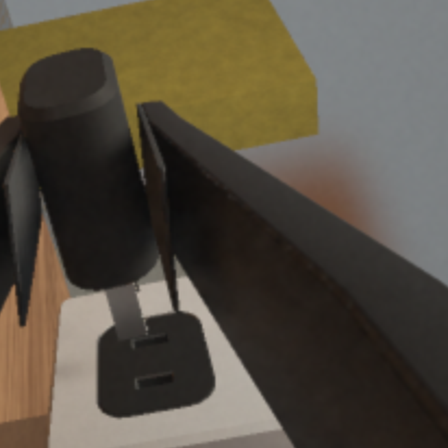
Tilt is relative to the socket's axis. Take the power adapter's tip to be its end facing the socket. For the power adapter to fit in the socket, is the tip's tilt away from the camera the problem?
Yes
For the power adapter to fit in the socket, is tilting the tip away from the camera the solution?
No
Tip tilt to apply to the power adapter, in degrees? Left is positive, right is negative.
+3°
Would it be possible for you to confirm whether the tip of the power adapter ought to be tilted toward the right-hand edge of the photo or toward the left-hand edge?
It ought to be tilted toward the left-hand edge.
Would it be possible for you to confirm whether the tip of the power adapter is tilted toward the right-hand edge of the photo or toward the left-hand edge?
It is tilted toward the right-hand edge.
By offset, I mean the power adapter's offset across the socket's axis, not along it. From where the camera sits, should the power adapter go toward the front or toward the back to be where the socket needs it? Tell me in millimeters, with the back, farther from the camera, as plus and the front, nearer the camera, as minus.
-6 mm
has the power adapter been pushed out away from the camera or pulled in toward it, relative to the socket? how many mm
pushed out away from the camera, 6 mm
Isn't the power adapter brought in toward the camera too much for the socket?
No
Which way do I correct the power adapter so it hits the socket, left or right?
right
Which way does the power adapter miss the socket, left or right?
left
